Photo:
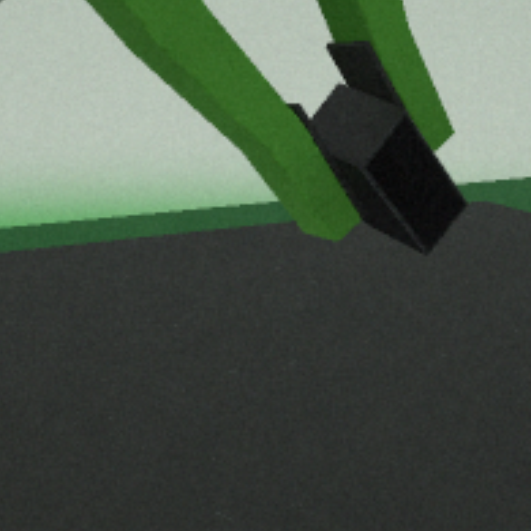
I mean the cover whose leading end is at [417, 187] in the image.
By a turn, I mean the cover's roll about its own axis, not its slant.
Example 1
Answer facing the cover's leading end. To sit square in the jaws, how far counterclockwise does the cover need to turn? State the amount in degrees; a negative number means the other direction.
-12

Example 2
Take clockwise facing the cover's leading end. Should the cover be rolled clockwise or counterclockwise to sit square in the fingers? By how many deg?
Clockwise, 12°
